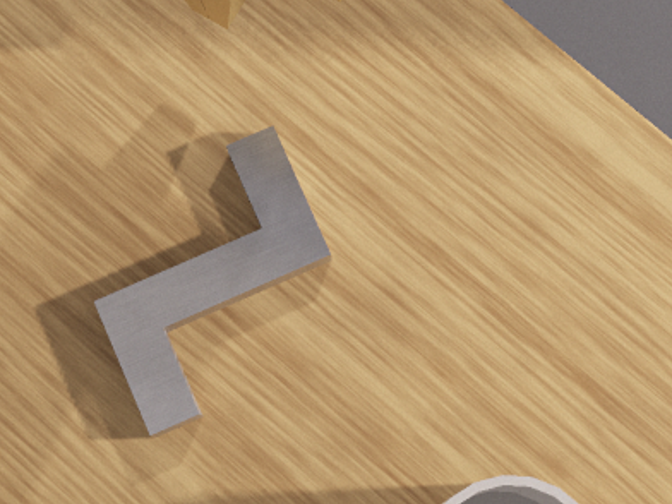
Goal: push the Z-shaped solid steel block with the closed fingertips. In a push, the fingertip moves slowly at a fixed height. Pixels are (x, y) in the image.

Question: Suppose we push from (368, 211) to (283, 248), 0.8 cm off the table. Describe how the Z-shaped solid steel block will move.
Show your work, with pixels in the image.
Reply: In the image, it goes mostly left.
The center of mass is at (214, 280).
The push's line passes through the center of mass.
Pushing left, through the center of mass, slides it with almost no turn.
Answer: It slides along with almost no turn.
